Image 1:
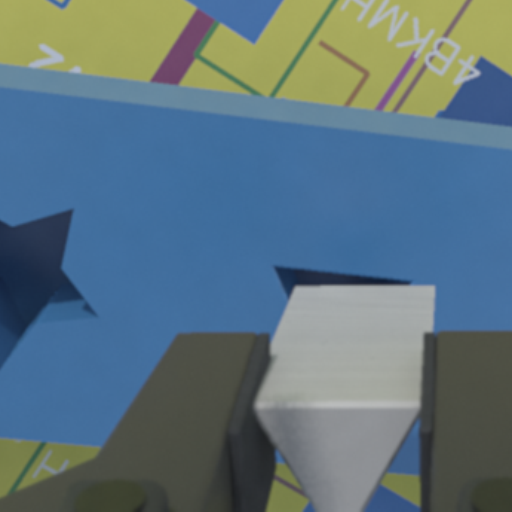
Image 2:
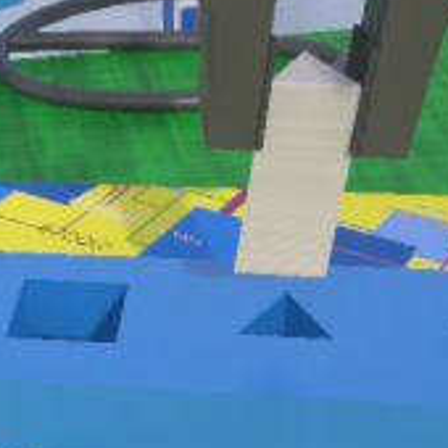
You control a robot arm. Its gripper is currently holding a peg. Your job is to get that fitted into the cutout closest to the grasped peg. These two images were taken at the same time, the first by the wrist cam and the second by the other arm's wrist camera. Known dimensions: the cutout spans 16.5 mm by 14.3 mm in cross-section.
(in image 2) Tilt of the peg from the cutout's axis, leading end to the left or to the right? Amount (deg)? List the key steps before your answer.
Leading end at (275,262)
30 mm back along its center line: (307,97)
If it were straight, that would be at (286,95)
The difference has a component of 21.4 px to the right
At about 6.65 px/mm, that's 21.4 / 6.65 = 3.2 mm
Its tail end leans asin(3.2 / 30) = 6° that way, so its leading end points to the left
=> 6° left

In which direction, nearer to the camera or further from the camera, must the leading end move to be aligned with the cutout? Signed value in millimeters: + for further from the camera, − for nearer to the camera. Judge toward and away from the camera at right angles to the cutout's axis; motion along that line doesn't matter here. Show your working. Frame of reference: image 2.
Image 2: leading end at (275,262), cutout at (285,320)
Image 1: leading end at (366,323), cutout at (338,313)
Let g be the gap along the axis, d the offset away from image 2's camera, and s the offset to the right in image 2
s ≈ -2.2 mm
In image 2 it looks 9.5 mm out along the axis: 0.83 g + 0.55 d = 9.5
In image 1 it looks 1.3 mm out along the axis: 0.31 g + 0.93 d - 0.19 s = 1.3
Solving: g = 13.9 mm, d = -3.7 mm
=> 3.7

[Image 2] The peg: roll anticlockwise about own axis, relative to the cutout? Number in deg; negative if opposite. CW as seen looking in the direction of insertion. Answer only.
9
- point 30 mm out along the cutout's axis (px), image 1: (344,412)
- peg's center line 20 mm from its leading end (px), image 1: (351,391)
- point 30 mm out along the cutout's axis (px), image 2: (296,165)
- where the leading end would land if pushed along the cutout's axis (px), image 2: (271,331)
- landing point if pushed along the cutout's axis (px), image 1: (361,285)

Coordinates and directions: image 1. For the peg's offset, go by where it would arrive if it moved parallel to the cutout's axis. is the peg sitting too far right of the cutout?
yes

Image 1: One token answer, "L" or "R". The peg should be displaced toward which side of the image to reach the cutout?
L
